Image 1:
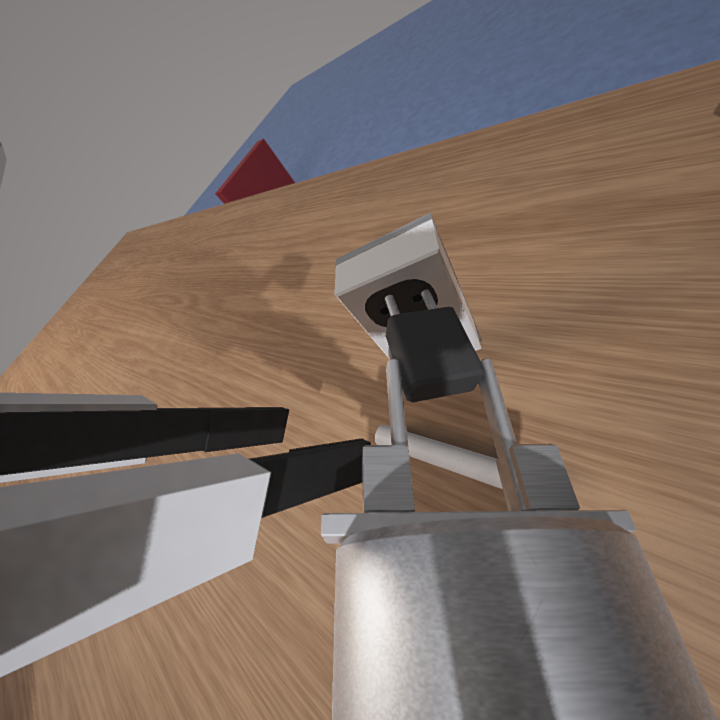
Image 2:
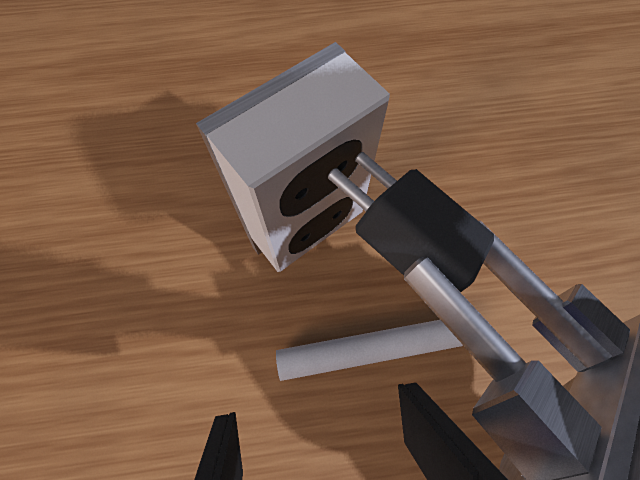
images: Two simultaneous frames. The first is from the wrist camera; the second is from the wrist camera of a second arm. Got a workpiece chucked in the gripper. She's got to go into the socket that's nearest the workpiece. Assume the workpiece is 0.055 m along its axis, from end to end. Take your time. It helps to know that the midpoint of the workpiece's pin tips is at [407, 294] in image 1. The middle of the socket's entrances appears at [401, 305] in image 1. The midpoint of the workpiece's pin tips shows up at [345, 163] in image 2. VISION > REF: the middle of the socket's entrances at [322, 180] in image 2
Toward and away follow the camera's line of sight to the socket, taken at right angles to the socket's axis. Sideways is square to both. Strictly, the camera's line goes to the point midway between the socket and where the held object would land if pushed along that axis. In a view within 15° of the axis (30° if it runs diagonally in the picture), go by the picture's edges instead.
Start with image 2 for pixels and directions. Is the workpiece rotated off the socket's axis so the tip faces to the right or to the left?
Left

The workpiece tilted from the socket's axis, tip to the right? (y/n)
No

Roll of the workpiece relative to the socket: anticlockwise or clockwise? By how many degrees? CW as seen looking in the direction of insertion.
Clockwise, 30°

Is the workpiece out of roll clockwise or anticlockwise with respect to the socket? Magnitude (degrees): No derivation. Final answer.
Clockwise, 30°

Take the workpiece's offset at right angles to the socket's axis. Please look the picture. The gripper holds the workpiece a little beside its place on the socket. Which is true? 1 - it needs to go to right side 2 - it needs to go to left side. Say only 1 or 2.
2

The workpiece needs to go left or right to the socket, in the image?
Left

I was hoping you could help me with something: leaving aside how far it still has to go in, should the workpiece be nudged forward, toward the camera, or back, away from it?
back

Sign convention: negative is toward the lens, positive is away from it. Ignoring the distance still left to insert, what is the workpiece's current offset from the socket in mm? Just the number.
-5.9

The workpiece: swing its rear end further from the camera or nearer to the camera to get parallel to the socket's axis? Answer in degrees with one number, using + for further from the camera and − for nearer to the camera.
-10

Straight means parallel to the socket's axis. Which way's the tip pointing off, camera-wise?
Toward the camera.
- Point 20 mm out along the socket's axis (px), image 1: [404, 333]
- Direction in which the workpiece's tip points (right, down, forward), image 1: [-0.21, -0.81, 0.54]
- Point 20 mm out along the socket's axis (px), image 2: [357, 218]
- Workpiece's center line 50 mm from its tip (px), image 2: [457, 260]
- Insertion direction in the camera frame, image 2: [-0.62, -0.73, 0.29]
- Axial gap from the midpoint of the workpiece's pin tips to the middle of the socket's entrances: 4.1 mm
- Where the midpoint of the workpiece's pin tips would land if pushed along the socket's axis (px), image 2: [338, 155]
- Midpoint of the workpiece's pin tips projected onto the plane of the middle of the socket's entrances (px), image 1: [406, 289]
